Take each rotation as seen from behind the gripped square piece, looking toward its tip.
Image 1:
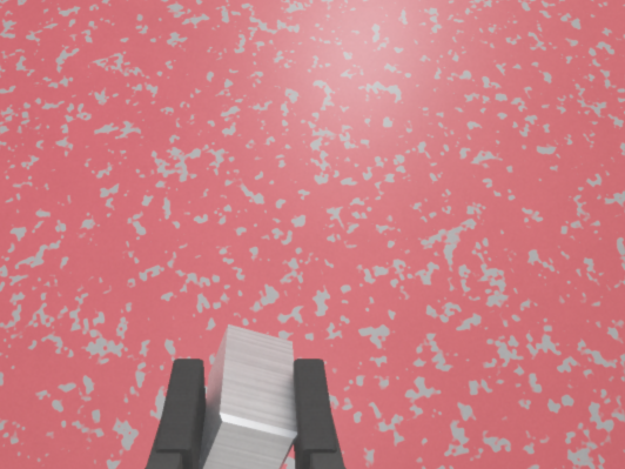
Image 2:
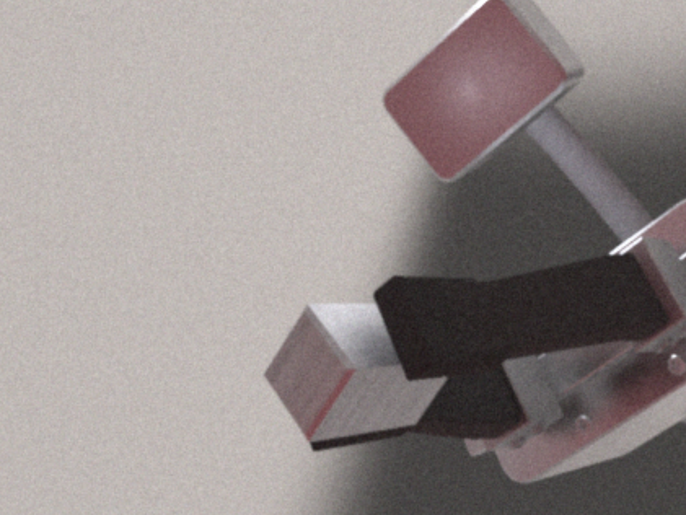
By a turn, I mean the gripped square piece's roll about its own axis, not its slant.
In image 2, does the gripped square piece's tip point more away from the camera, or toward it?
toward
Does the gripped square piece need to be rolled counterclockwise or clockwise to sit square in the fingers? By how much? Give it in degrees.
19° counterclockwise
